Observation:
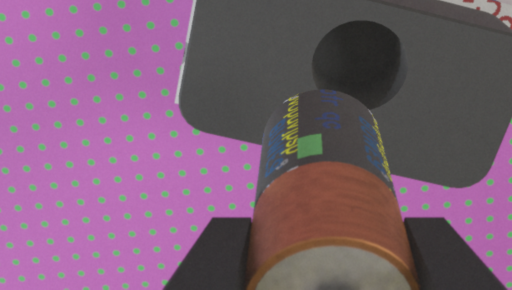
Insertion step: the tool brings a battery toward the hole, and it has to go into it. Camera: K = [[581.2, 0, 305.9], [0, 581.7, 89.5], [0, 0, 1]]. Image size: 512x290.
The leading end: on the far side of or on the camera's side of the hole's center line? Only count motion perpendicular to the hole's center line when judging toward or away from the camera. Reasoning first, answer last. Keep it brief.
Leading end at (321,142), hole at (359,67)
Gap along the axis ≈ 35.2 mm
Pushed straight in, it lands at (318,85)
Its miss has a component of 11.4 px away from the camera
Scale that way ≈ 3.39 px/mm
Offset = 11.4 / 3.39 = 3.4 mm
Final answer: Far side
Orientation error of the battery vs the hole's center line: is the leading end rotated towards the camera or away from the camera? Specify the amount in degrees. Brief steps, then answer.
Leading end at (321,142)
30 mm back along its center line: (326,226)
If it were straight, that would be at (325,220)
The difference has a component of 5.3 px away from the camera
At about 4.87 px/mm, that's 5.3 / 4.87 = 1.1 mm
Its rear end leans asin(1.1 / 30) = 2° that way, so its leading end points towards the camera
Final answer: 2° towards
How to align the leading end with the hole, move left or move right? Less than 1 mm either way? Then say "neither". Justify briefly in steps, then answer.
Leading end at (321,142), hole at (359,67)
Gap along the axis ≈ 35.2 mm
Pushed straight in, it lands at (318,85)
Its miss has a component of 43.7 px left
Scale that way ≈ 3.63 px/mm
Offset = 43.7 / 3.63 = 12.0 mm
Final answer: Right
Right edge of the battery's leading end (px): (379,133)
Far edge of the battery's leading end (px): (329,191)
